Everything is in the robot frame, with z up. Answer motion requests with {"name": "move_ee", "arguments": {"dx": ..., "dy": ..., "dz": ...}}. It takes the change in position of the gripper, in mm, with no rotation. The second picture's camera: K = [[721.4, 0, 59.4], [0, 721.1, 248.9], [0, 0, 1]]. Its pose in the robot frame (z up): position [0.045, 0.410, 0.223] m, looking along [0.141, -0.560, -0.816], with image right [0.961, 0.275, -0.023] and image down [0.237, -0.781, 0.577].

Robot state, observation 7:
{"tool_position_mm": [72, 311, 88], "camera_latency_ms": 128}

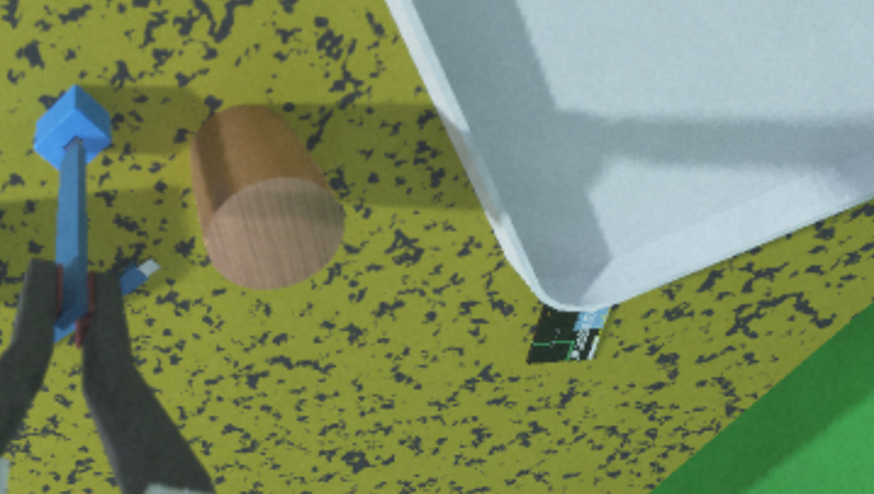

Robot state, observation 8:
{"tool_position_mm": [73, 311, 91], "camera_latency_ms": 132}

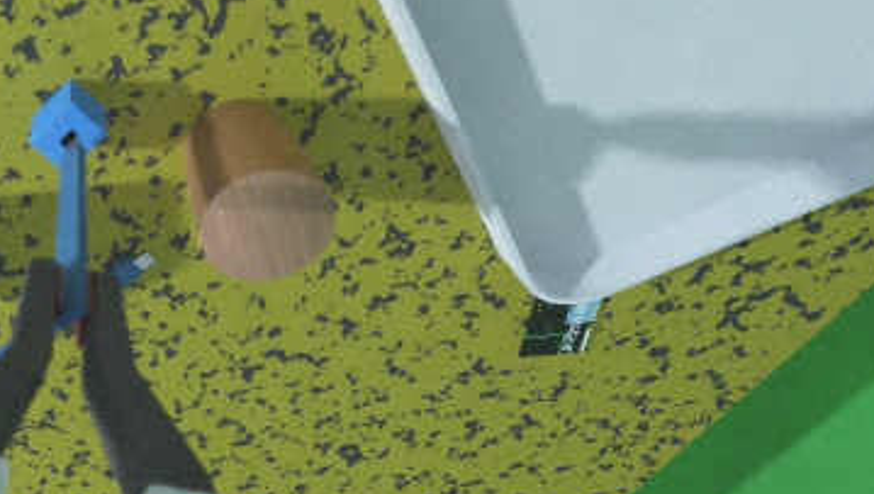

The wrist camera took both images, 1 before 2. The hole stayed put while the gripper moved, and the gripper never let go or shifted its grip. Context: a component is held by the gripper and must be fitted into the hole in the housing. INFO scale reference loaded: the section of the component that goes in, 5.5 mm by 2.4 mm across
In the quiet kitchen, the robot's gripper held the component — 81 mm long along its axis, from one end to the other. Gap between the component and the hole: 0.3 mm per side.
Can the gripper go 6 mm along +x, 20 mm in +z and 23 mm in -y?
{"name": "move_ee", "arguments": {"dx": 6, "dy": -23, "dz": 20}}
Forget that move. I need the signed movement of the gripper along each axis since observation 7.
[1, 0, 3]
